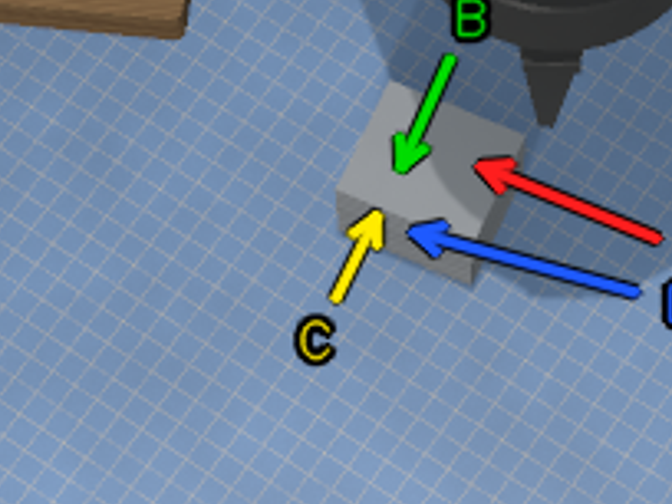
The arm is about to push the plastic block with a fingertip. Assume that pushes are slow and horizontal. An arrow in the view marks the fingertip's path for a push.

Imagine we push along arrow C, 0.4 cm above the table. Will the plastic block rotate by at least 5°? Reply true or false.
true
